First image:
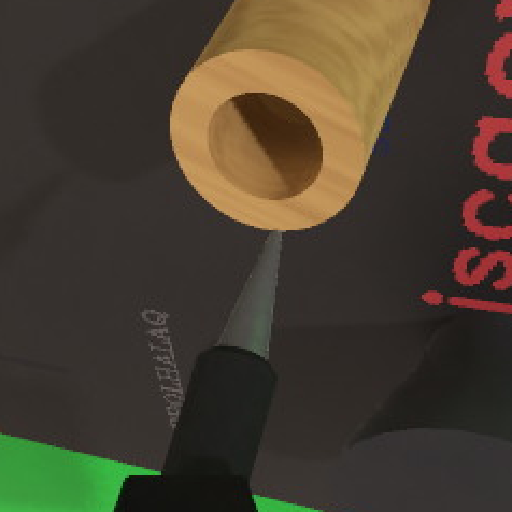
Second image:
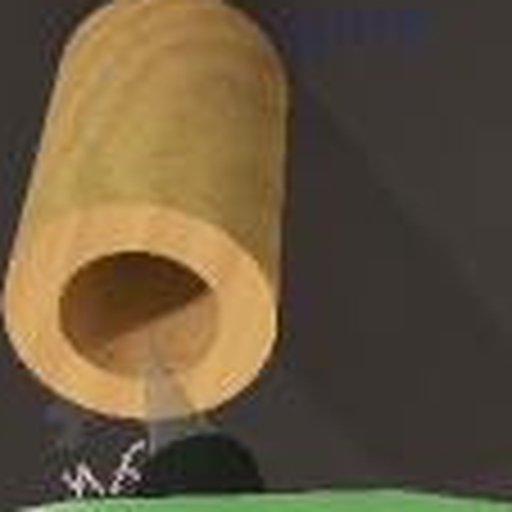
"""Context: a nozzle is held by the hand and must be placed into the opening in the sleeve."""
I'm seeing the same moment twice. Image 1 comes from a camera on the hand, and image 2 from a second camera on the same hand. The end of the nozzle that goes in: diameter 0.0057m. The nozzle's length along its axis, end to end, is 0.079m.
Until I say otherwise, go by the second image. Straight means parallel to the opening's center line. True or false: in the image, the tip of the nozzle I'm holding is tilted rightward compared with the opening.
False

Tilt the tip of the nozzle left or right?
Right

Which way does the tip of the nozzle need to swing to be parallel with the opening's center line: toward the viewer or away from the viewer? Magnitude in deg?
toward, 6.0 deg

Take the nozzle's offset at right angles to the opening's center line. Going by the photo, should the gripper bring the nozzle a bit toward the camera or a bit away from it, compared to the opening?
A bit away from the camera, 5 mm.

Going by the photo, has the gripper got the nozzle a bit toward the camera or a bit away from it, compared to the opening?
A bit toward the camera, 5 mm.
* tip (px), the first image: (277, 231)
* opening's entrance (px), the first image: (263, 149)
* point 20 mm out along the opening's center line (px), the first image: (203, 268)
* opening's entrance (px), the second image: (139, 317)
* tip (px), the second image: (147, 351)
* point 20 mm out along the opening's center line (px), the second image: (115, 481)
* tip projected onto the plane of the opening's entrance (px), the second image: (159, 270)
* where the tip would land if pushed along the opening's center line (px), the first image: (304, 171)
